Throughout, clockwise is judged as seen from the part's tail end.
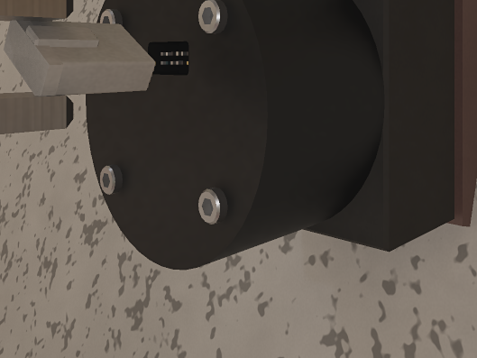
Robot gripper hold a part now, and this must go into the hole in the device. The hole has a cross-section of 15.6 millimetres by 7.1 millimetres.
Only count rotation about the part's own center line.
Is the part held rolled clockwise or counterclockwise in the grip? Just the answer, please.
Clockwise
